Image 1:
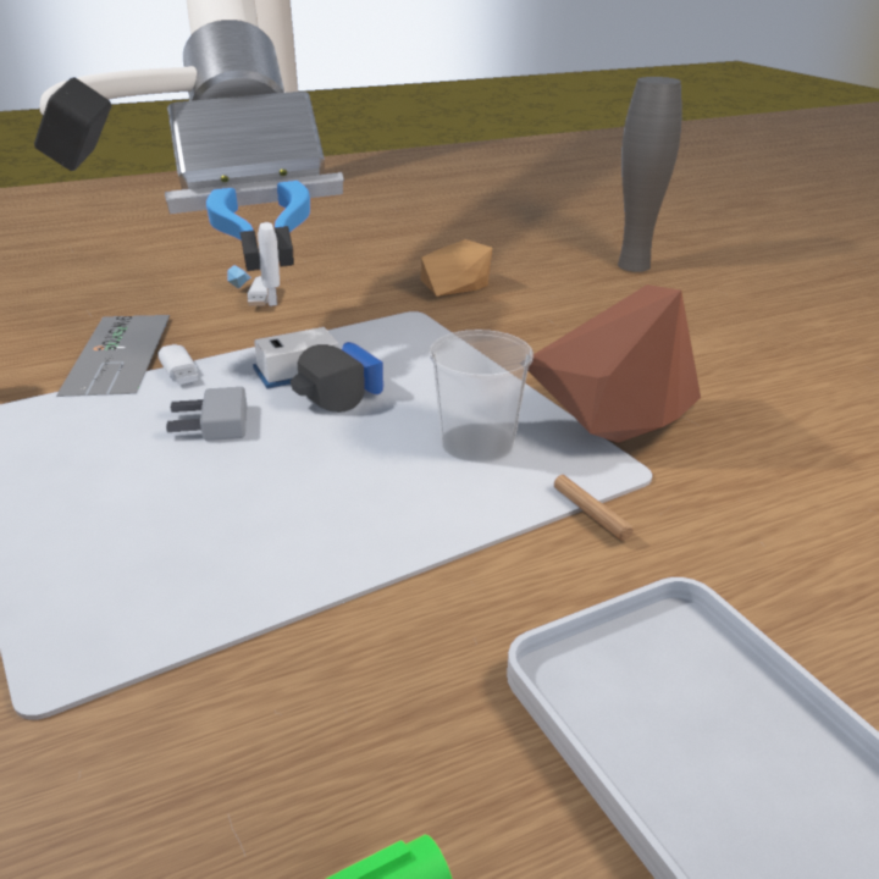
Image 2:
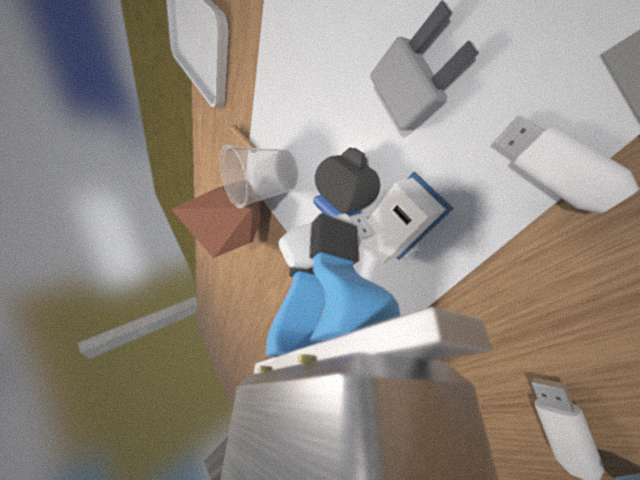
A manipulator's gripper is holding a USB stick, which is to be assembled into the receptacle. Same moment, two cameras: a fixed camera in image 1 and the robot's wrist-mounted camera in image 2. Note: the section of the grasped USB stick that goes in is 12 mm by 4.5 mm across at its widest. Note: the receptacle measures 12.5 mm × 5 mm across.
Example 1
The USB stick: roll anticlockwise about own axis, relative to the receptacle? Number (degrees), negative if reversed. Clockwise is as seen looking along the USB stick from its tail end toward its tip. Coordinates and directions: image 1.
-11
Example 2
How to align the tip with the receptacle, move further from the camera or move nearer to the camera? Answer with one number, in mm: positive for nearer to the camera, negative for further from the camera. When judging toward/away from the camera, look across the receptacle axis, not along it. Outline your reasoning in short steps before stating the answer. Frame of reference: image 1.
Image 1: tip at [272, 301], receptacle at [276, 343]
Image 2: tip at [367, 225], receptacle at [401, 214]
Let g be the gap along the axis, d the offset away from image 1's camera, and s the offset to the right in image 1
s ≈ 0.1 mm
In image 1 it looks 25.0 mm out along the axis: 0.91 g + 0.42 d = 25.0
In image 2 it looks -1.5 mm across the axis (down is positive): 0.98 d + 0.18 s = -1.5
Solving: g = 28.2 mm, d = -1.5 mm
Answer: -1.5
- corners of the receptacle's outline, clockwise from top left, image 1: [269, 340], [277, 338], [283, 346], [275, 348]
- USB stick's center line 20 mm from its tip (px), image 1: [269, 269]
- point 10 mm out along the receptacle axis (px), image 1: [274, 328]
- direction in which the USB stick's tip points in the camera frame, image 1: [-0.04, 0.84, 0.55]
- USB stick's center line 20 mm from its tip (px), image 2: [336, 235]
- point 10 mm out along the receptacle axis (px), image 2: [391, 219]
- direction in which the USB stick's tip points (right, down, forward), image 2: [0.78, -0.26, 0.56]
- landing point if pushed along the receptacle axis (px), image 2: [400, 212]
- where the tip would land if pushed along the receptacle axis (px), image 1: [276, 344]
